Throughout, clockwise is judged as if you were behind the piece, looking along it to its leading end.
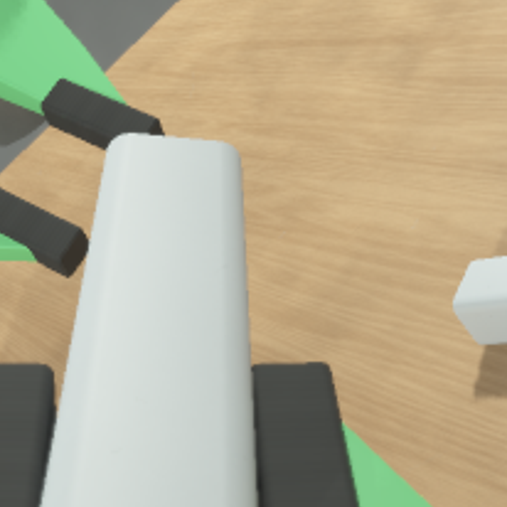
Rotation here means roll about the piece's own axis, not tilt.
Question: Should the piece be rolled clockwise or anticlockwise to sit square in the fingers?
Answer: Anticlockwise
